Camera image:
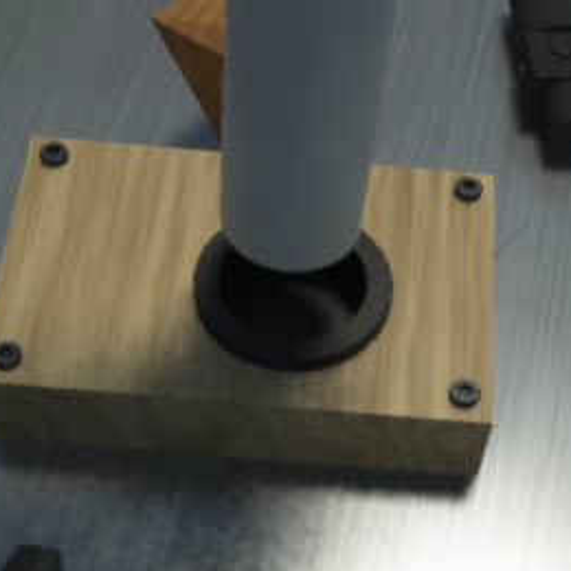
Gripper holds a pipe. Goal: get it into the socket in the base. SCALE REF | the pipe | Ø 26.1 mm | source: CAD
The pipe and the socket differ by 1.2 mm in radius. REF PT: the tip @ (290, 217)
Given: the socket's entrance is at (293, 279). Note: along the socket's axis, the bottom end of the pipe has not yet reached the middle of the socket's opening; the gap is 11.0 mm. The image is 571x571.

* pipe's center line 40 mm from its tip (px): (308, 31)
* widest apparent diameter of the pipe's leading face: 142 px
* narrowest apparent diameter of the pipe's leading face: 104 px
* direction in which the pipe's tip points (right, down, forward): [-0.09, 0.49, 0.87]
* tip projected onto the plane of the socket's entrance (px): (289, 258)
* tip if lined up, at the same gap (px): (294, 239)

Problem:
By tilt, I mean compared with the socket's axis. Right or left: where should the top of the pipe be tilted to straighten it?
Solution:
left

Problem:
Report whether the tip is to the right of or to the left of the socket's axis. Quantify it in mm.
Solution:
left, 0.9 mm

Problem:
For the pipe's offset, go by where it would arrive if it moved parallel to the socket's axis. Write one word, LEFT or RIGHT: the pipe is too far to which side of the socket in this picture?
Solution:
LEFT

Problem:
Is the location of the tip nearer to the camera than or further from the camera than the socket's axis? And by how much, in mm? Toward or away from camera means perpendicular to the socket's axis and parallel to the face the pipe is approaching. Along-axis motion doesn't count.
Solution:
further, 5.3 mm
